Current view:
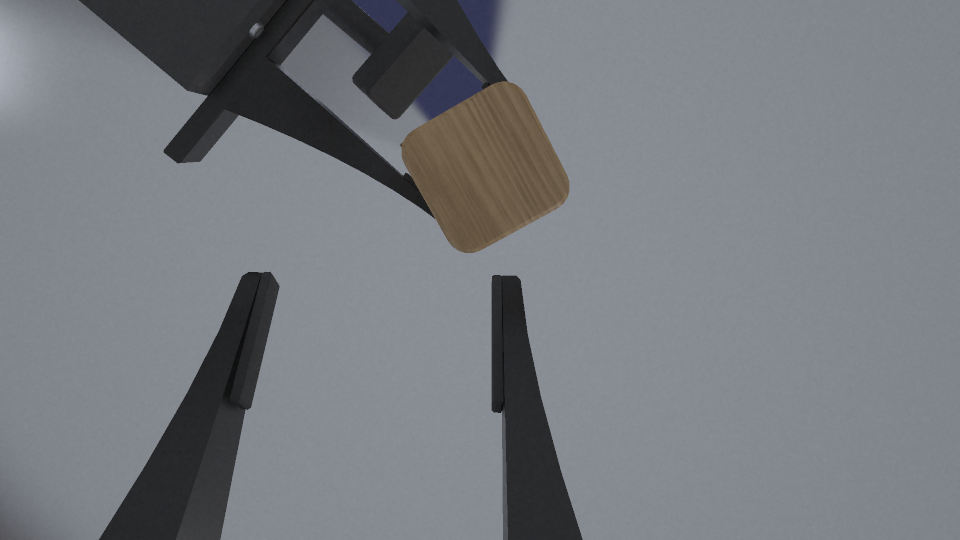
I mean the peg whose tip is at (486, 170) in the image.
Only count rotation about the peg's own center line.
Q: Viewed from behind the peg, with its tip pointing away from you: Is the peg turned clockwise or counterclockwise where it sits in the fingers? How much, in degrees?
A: Counterclockwise, 18.8 degrees

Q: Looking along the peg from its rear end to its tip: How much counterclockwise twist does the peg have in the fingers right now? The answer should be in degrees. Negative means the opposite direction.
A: 18.8

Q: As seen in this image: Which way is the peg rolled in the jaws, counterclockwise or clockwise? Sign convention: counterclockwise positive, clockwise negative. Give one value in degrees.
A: -18.8
